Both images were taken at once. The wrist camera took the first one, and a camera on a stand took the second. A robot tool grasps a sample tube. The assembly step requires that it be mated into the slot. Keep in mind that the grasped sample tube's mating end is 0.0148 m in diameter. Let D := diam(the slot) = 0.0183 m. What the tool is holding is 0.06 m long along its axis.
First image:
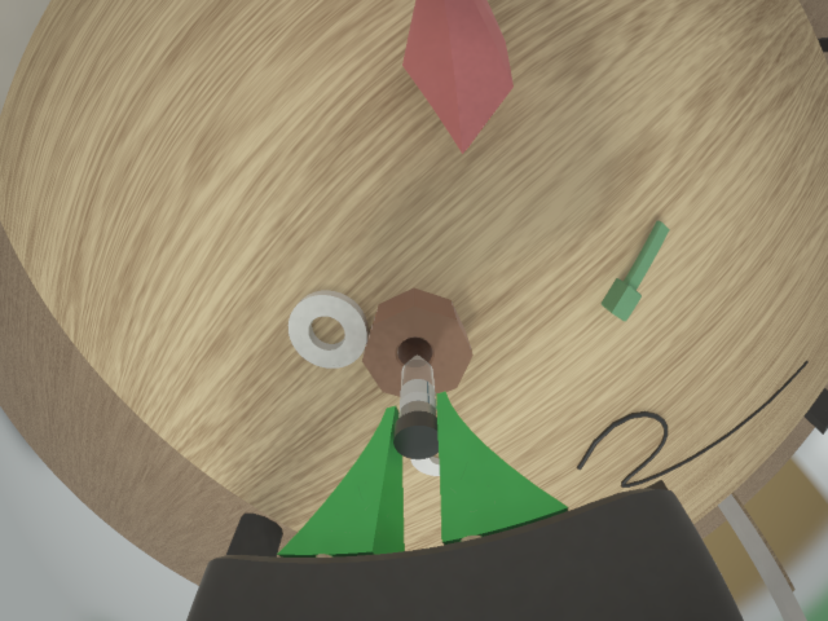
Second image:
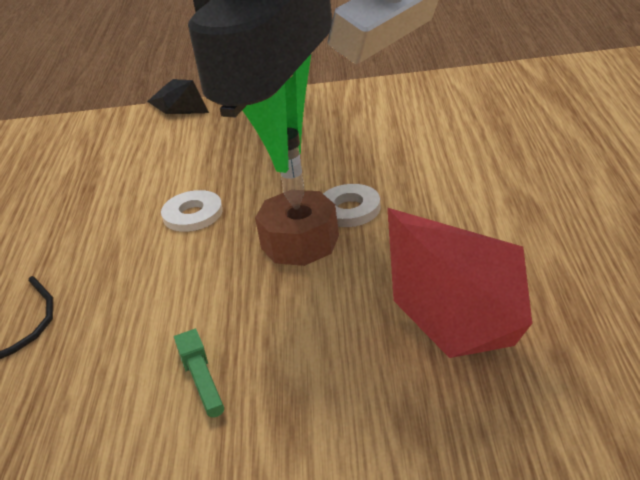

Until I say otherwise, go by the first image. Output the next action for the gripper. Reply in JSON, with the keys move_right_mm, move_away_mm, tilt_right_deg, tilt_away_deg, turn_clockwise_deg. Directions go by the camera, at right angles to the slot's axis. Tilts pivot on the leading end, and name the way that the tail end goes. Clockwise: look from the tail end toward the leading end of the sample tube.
{"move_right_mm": -1.1, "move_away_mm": -0.8, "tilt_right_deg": 0, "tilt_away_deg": 0, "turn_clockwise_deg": 0}
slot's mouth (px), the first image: [415, 353]
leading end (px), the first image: [417, 358]
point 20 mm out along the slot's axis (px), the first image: [415, 375]
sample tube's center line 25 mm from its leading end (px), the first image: [417, 387]
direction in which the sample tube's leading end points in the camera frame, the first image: [0.00, -0.38, 0.93]
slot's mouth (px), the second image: [299, 211]
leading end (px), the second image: [296, 207]
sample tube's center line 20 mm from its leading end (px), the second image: [293, 184]
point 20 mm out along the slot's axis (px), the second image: [295, 187]
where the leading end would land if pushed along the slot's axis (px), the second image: [297, 211]
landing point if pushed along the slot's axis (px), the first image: [417, 355]
